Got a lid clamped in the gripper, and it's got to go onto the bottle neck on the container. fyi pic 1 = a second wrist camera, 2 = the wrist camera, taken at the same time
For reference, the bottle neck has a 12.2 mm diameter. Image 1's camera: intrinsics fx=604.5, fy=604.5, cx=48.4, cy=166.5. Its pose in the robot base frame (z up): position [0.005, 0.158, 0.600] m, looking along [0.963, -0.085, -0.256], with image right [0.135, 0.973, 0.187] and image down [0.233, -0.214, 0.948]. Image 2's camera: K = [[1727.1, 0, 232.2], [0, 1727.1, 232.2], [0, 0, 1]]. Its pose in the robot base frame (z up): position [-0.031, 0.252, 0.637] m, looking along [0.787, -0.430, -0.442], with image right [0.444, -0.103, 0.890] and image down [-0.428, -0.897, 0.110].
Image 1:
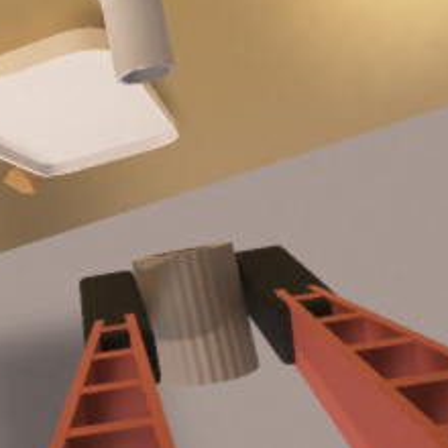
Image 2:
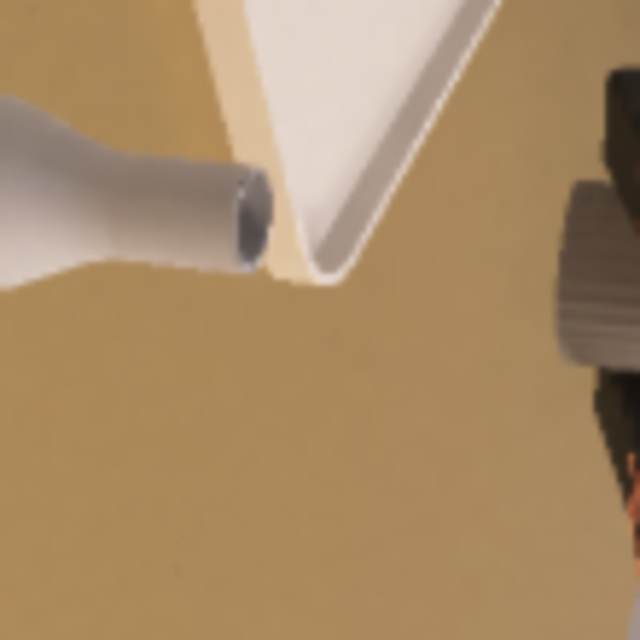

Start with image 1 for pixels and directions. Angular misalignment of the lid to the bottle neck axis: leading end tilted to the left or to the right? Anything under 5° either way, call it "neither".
neither

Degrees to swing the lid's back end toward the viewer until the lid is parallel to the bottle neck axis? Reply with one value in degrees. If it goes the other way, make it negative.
2

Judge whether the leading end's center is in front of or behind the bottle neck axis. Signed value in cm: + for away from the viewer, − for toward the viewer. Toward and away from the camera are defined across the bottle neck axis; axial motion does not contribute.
-0.32

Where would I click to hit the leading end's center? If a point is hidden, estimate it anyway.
(181, 251)

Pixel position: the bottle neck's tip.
(145, 75)

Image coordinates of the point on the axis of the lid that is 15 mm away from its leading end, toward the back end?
(198, 332)

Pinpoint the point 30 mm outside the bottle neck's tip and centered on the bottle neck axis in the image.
(175, 221)

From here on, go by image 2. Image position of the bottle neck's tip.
(254, 220)

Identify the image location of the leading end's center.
(571, 271)

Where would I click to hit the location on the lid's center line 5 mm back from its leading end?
(621, 276)

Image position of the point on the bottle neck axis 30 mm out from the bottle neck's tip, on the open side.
(523, 249)

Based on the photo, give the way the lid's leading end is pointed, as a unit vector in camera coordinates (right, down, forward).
[-0.94, -0.08, 0.33]

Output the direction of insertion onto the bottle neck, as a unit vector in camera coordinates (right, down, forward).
[-0.93, -0.10, 0.35]

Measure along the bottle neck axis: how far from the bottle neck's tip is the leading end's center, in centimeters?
3.57 cm

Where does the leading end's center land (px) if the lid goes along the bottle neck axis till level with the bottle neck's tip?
(244, 235)

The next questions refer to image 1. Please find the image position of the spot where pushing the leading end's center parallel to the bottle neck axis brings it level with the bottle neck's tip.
(144, 70)
